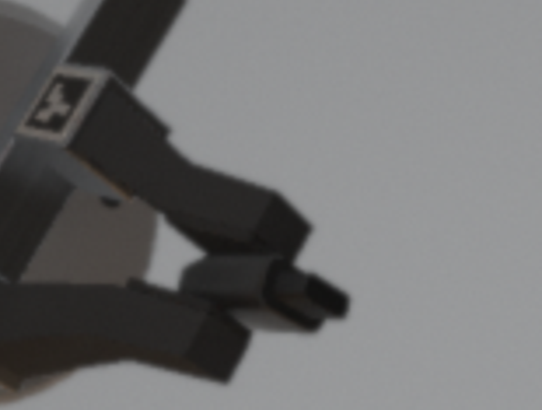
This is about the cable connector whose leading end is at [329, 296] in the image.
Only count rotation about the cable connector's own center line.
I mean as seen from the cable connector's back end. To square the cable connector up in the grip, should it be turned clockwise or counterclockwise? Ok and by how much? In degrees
Counterclockwise, 8.0°
